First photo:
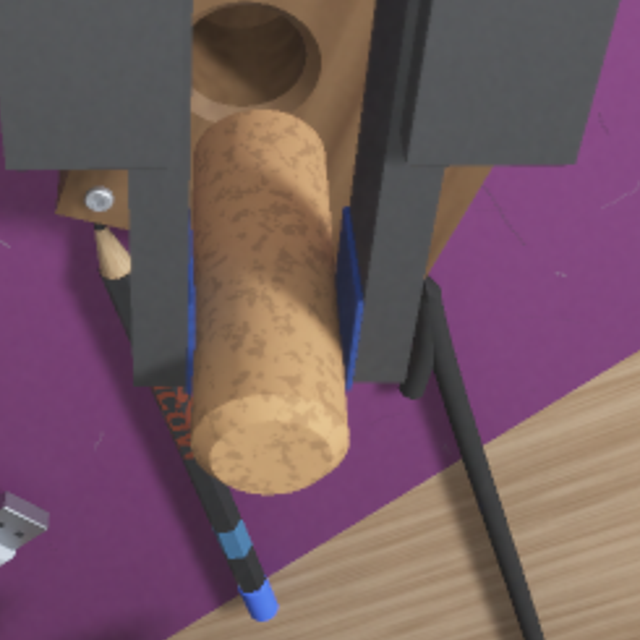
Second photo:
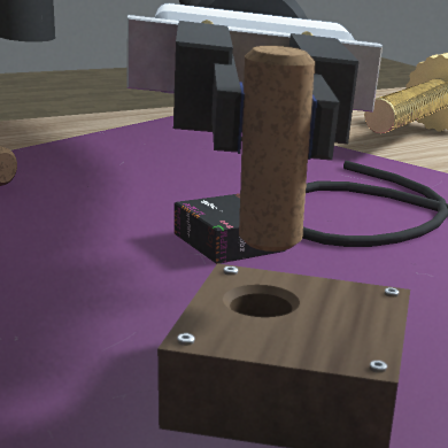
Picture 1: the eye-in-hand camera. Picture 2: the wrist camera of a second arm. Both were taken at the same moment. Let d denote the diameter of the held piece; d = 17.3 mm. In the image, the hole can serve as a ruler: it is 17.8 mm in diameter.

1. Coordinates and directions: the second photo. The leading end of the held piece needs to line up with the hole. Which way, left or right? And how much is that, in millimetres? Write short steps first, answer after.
Tip at (270, 242), hole at (261, 300)
Gap along the axis ≈ 17.6 mm
Pushed straight in, it lands at (267, 300)
Its miss has a component of 5.8 px right
Scale that way ≈ 3.54 px/mm
Offset = 5.8 / 3.54 = 1.6 mm
Answer: left, 1.6 mm
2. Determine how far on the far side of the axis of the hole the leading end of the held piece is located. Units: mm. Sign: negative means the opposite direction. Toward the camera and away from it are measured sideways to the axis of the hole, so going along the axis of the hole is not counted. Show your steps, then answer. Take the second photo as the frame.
The second photo: tip at (270, 242), hole at (261, 300)
The first photo: tip at (258, 150), hole at (243, 66)
Let g be the gap along the axis, d the offset away from the second photo's camera, and s the offset to the right in the second photo
s ≈ 1.6 mm
In the second photo it looks 16.0 mm out along the axis: 0.91 g + 0.43 d = 16.0
In the first photo it looks 11.0 mm out along the axis: 0.62 g - 0.78 d + 0.12 s = 11.0
Solving: g = 17.5 mm, d = 0.1 mm
Answer: 0.1
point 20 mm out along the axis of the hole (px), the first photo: (246, 162)
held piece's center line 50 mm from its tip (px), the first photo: (270, 457)
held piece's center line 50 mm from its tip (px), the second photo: (280, 51)
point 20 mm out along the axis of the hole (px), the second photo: (264, 233)
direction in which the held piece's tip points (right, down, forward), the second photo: [-0.09, 0.88, 0.46]
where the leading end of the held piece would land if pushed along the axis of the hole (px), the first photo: (255, 66)
